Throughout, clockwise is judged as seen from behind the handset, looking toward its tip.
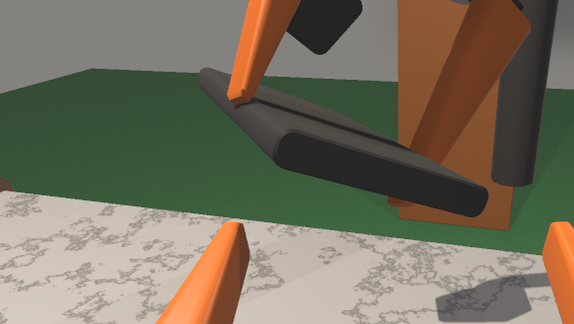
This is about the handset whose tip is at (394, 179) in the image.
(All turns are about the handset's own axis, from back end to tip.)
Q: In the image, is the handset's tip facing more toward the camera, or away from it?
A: toward
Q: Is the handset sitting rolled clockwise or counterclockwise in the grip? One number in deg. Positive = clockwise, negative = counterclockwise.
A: 16.2
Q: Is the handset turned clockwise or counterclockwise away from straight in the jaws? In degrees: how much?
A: clockwise, 16.2°
